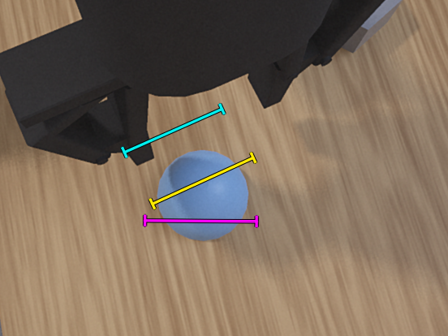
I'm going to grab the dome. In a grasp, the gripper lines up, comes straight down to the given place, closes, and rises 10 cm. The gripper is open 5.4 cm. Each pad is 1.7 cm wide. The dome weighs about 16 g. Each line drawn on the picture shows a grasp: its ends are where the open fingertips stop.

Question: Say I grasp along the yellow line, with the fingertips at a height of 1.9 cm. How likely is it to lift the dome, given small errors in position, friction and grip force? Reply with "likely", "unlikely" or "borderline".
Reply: unlikely
